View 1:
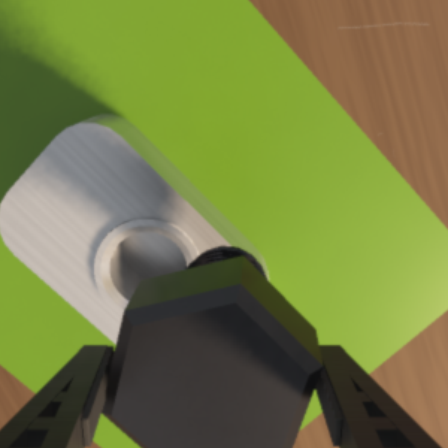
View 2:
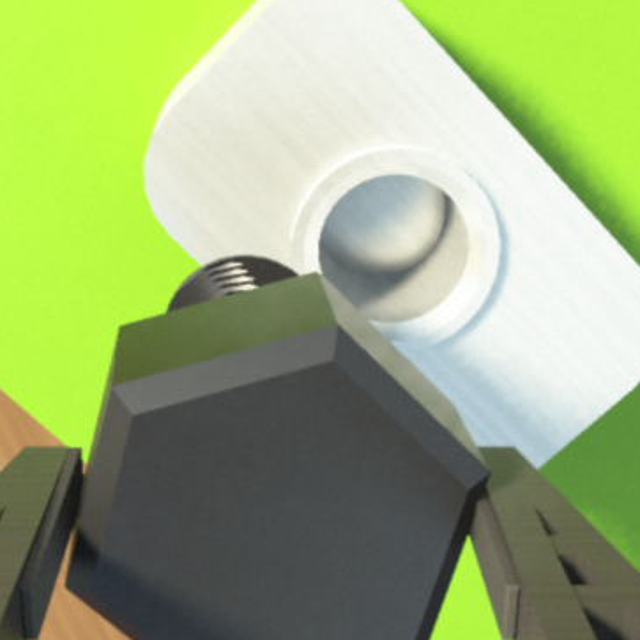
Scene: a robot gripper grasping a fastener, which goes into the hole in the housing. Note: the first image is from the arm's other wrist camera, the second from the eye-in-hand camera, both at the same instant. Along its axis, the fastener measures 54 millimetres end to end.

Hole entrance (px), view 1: x=147, y=272
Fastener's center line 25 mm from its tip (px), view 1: x=219, y=327
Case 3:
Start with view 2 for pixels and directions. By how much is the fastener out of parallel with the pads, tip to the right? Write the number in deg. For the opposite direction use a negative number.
-4
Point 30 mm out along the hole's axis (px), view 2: x=422, y=320
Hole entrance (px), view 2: x=395, y=253
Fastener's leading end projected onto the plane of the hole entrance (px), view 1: x=225, y=259
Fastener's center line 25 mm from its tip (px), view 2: x=256, y=409
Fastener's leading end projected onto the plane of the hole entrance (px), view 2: x=244, y=280
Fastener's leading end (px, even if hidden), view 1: x=225, y=287
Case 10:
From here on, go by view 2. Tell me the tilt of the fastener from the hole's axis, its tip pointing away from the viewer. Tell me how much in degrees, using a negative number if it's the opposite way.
-1
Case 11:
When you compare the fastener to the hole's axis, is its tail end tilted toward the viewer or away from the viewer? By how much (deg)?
1° away
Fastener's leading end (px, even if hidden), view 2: x=243, y=332
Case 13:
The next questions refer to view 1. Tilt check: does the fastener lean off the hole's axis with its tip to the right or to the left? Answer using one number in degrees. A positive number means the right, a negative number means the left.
3
